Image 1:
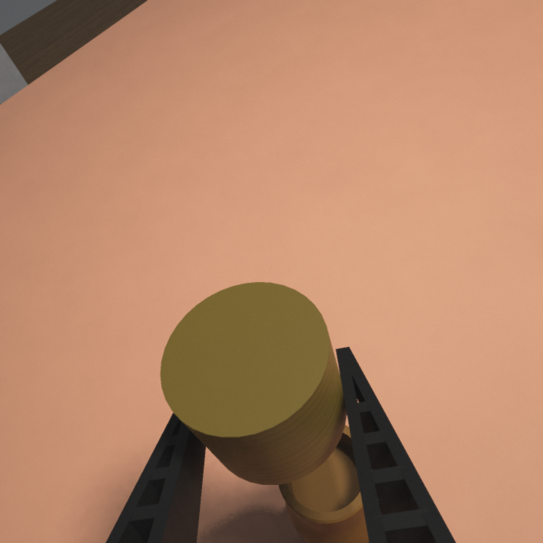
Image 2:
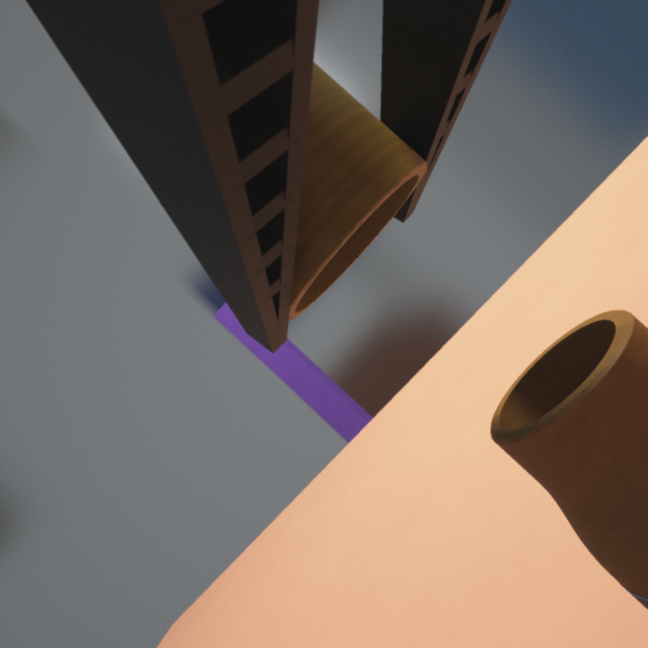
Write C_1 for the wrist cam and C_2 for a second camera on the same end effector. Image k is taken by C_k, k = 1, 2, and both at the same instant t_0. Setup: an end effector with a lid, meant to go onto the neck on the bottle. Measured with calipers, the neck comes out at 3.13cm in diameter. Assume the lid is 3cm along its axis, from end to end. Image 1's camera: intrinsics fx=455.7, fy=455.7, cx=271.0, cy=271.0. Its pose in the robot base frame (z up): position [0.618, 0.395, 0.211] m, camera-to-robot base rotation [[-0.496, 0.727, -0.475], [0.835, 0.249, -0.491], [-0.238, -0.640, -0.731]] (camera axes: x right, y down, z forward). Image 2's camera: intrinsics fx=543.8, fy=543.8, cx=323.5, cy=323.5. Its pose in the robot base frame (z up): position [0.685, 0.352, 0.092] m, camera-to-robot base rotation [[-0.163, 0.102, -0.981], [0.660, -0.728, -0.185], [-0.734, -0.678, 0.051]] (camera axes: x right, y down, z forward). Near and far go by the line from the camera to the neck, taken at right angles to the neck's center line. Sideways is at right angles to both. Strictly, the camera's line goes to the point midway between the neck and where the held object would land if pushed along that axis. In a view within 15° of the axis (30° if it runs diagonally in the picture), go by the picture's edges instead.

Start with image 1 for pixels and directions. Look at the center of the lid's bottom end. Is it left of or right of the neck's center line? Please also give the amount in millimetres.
left, 4.8 mm
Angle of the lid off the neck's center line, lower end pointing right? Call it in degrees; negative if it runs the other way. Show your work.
Lower end at [275, 409]
20 mm back along its center line: [254, 372]
If it were straight, that would be at [254, 372]
The difference has a component of 0.0 px right
At about 4.47 px/mm, that's 0.0 / 4.47 = 0.0 mm
Its top leans asin(0.0 / 20) = 0° that way
Final answer: 0
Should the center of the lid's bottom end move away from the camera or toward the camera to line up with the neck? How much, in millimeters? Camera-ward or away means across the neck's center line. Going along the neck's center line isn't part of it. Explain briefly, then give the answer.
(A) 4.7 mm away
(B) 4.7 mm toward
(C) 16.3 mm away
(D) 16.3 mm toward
Image 1: lower end at [275, 409], neck at [324, 467]
Image 2: lower end at [356, 246], neck at [553, 373]
Let g be the gap along the axis, d the offset away from image 1's camera, and s the offset to the right in image 1
s ≈ -4.8 mm
In image 1 it looks 17.5 mm out along the axis: 0.33 g + 0.94 d + 0.04 s = 17.5
In image 2 it looks 38.1 mm out along the axis: 0.96 g + 0.16 d + 0.25 s = 38.1
Solving: g = 40.1 mm, d = 4.7 mm
Final answer: B
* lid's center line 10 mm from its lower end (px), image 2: [315, 208]
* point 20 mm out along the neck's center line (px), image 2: [467, 296]
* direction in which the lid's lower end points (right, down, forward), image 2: [0.73, 0.68, -0.05]
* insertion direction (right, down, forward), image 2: [0.73, 0.68, -0.05]
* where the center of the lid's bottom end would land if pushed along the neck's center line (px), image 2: [527, 402]
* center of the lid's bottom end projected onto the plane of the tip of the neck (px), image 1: [304, 462]
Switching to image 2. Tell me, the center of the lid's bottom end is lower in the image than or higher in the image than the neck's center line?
lower
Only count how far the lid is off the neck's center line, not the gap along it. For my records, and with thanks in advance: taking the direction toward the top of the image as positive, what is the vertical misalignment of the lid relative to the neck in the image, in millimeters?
-6.6 mm
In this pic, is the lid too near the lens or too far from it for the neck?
Too near
